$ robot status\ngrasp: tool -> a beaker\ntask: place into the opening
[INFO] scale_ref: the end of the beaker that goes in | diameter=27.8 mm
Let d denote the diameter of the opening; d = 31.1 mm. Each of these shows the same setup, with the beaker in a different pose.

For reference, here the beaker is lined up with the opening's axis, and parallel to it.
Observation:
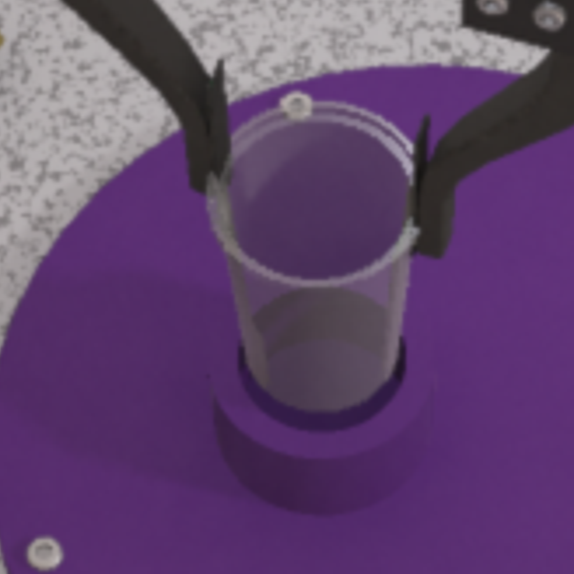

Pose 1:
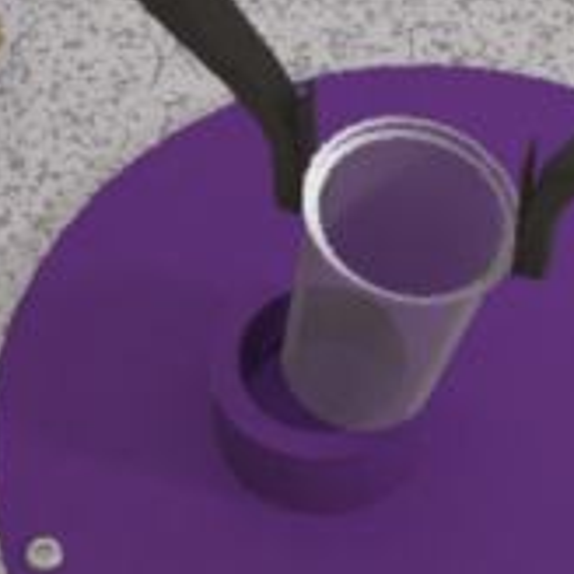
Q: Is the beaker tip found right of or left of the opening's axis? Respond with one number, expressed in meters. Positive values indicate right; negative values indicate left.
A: 0.007

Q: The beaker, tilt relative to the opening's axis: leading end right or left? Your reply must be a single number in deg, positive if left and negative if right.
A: 10.8

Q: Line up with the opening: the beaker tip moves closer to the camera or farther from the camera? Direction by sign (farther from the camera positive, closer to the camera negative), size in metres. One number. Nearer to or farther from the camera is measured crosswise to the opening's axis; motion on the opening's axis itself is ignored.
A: 0.005

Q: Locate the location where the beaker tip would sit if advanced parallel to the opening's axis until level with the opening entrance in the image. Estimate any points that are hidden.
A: [358, 381]

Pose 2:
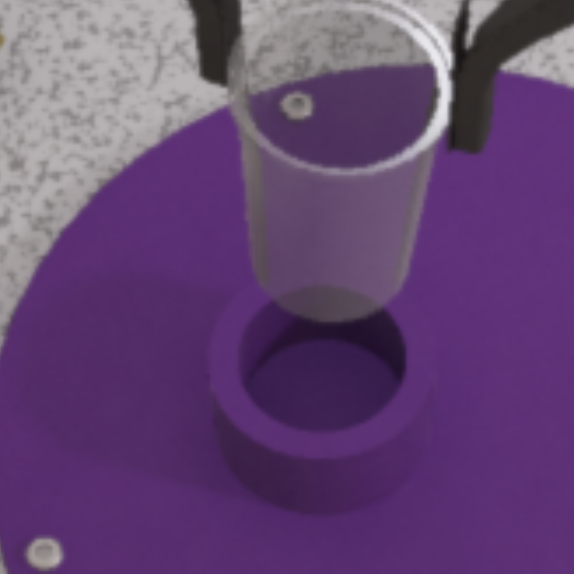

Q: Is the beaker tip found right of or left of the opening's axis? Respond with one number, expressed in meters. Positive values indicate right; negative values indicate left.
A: 0.002

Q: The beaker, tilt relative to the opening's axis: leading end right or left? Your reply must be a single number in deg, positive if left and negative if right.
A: 2.9

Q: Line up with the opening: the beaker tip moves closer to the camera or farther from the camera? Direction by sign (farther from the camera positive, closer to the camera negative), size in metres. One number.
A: -0.006

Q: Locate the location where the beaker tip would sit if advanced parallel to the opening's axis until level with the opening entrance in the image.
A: [331, 330]
